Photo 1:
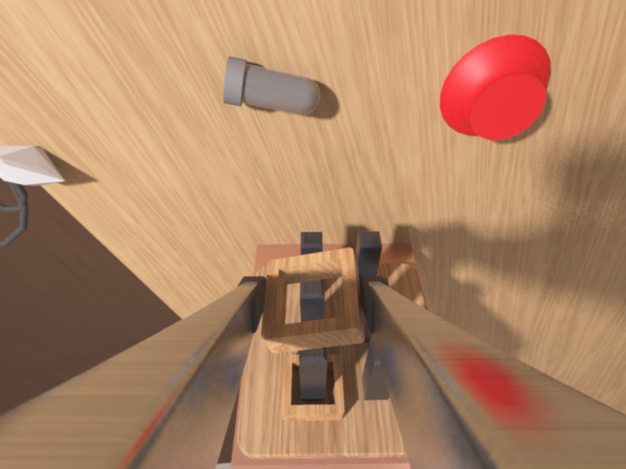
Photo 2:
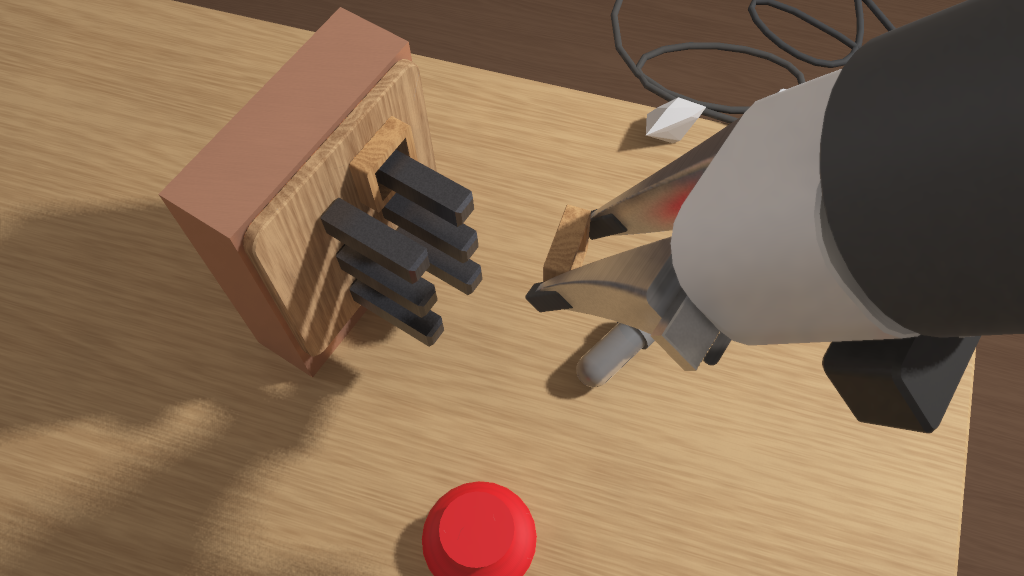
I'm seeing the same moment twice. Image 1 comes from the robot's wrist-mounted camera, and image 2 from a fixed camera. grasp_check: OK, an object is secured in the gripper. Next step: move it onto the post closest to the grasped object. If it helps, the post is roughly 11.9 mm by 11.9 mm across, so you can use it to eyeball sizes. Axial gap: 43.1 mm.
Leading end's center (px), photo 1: (316, 306)
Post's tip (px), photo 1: (312, 347)
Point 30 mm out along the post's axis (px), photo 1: (312, 309)
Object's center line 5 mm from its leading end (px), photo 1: (313, 298)
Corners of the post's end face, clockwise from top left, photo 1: (303, 338), (322, 337), (323, 356), (302, 356)
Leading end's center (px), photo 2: (554, 253)
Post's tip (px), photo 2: (467, 211)
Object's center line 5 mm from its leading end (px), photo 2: (566, 257)
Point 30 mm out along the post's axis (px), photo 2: (528, 245)
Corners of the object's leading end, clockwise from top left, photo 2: (567, 202), (565, 242), (542, 303), (542, 266)
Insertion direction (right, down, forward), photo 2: [-0.83, -0.48, 0.27]
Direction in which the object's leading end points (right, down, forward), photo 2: [-0.94, -0.28, 0.18]
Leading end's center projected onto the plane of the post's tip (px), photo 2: (465, 203)
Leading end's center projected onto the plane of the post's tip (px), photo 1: (315, 363)
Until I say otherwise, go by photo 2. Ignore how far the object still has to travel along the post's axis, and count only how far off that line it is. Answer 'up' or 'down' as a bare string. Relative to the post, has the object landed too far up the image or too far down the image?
up
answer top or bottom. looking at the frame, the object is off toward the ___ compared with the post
top
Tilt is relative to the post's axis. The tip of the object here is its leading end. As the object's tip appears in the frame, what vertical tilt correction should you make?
Tip tilted up
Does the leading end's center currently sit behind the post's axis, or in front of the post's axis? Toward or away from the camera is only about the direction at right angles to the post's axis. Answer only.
In front
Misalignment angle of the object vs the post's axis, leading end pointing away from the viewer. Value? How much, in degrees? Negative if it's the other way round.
-6
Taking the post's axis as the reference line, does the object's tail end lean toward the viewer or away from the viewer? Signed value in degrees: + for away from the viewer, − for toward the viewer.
6
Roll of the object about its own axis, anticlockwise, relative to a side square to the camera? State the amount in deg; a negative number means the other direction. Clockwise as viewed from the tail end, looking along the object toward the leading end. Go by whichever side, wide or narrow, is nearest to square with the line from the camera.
-29
